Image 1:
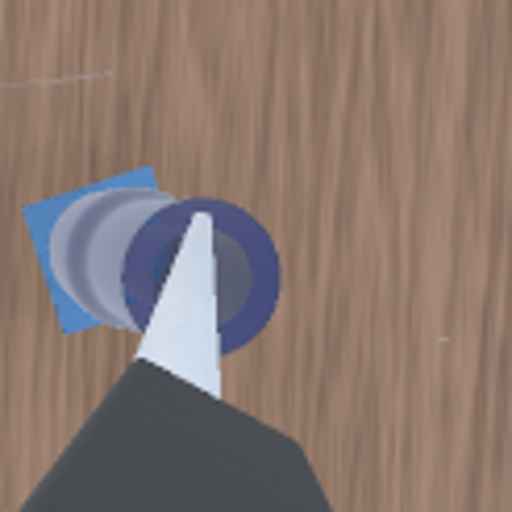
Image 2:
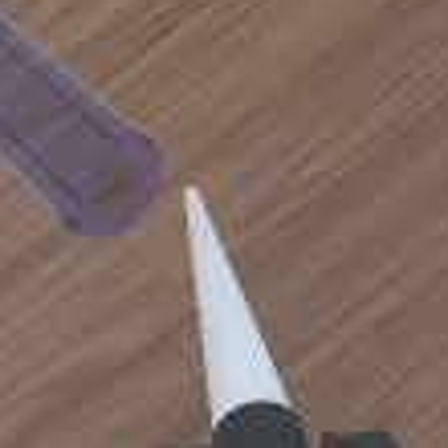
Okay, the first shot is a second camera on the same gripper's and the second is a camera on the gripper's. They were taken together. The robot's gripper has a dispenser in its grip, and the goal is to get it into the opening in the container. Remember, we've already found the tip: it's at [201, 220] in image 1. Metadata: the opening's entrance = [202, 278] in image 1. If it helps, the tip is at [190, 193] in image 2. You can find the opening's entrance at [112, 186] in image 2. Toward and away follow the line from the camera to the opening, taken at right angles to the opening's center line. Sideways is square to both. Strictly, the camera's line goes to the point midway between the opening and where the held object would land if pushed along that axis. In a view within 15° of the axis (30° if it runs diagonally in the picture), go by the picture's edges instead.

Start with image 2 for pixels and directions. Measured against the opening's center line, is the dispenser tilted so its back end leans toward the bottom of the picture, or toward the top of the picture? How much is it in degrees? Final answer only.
16° down
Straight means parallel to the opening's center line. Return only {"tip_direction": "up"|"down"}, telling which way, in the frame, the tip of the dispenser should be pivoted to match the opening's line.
{"tip_direction": "down"}
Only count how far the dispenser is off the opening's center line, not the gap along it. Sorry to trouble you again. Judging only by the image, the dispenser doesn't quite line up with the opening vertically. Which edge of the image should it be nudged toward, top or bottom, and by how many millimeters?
Bottom, 5.3 mm
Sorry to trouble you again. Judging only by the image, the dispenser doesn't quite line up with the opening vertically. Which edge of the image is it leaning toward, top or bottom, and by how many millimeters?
Top, 5.3 mm
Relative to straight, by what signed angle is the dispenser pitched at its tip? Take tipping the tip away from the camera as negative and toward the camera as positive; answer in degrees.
-14°
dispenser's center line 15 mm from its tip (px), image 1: [190, 289]
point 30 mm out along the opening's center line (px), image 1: [259, 295]
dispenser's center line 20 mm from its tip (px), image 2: [217, 289]
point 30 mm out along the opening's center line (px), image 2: [243, 307]
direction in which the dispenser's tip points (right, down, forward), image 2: [0.01, -0.48, 0.88]
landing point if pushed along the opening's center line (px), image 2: [138, 148]
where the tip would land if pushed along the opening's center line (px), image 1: [183, 220]
